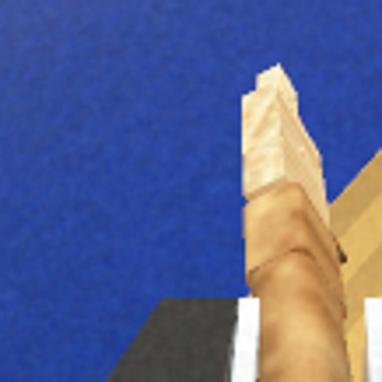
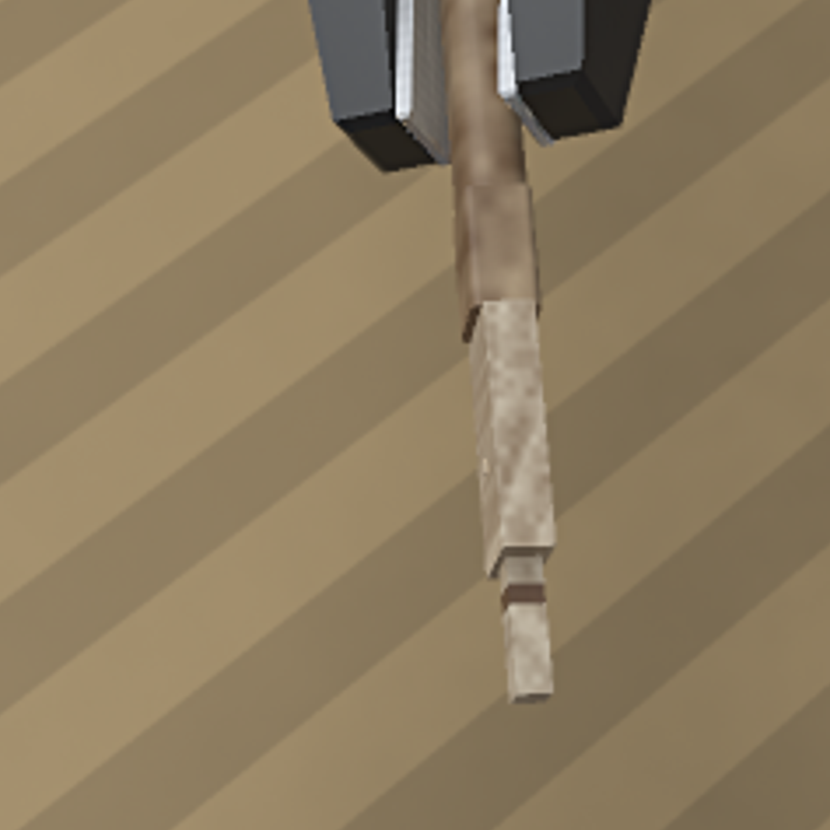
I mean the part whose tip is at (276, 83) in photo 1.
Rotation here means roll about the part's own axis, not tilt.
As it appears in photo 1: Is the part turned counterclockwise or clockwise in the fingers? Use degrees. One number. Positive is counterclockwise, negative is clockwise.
28
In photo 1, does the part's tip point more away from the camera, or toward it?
away
